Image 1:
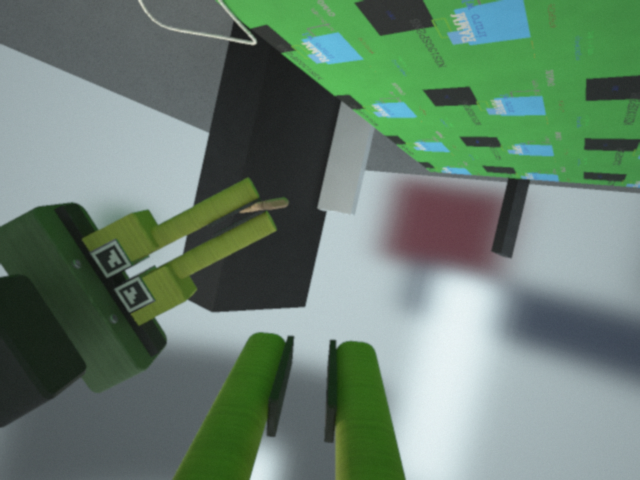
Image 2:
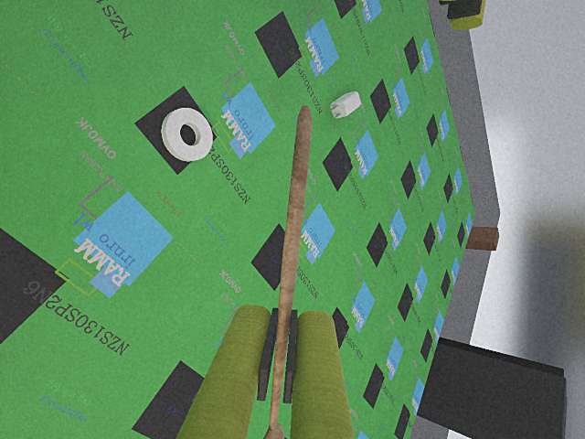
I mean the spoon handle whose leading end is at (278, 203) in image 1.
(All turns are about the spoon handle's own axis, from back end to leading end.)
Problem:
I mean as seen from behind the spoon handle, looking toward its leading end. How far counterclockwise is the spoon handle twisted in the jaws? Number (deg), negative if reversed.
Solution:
19
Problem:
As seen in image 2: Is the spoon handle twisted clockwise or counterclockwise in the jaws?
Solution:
Counterclockwise
